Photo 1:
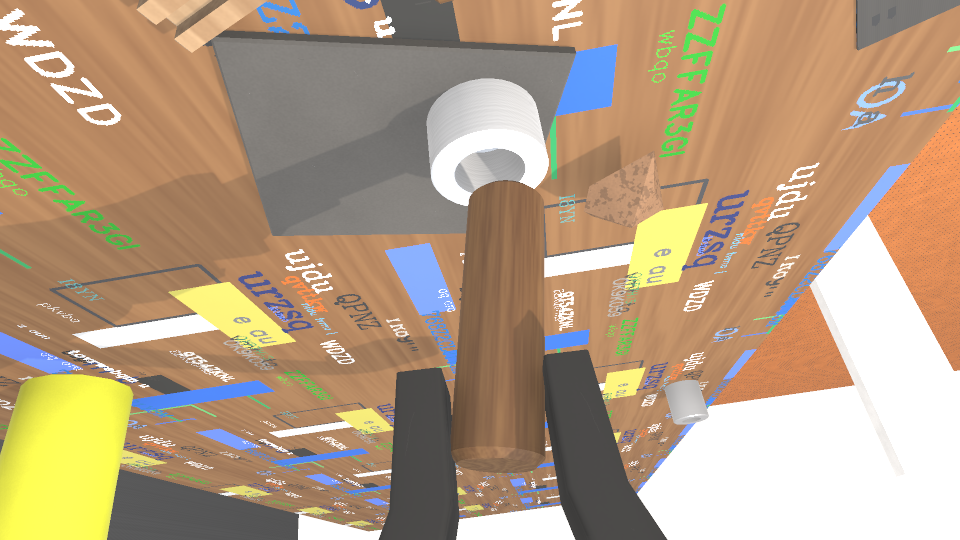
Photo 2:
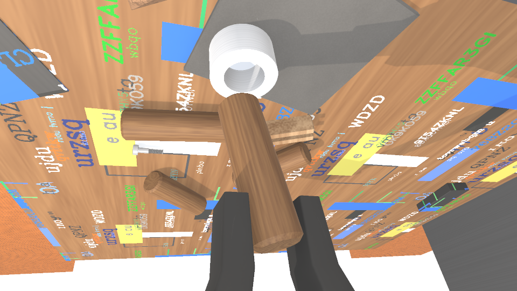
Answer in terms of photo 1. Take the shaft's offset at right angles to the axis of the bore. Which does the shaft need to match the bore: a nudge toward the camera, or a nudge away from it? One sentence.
It needs a nudge away from the camera.

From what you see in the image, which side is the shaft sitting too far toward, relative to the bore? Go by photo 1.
The right

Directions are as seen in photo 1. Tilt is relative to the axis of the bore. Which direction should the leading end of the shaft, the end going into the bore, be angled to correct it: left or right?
left

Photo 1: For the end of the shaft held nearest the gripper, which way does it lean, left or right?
left
